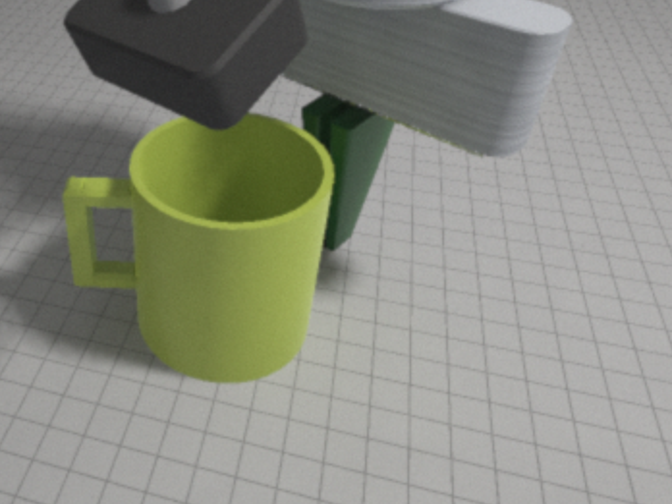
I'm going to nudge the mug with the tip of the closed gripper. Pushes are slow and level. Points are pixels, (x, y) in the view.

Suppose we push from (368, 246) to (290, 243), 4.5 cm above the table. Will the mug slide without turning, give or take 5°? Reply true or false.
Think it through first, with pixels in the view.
In the view, it goes mostly left.
The center of mass is at (210, 255). Projected to the push's height, it's at (211, 240).
The push's line passes through the center of mass.
Pushing left, through the center of mass, slides it with almost no turn.
Answer: true
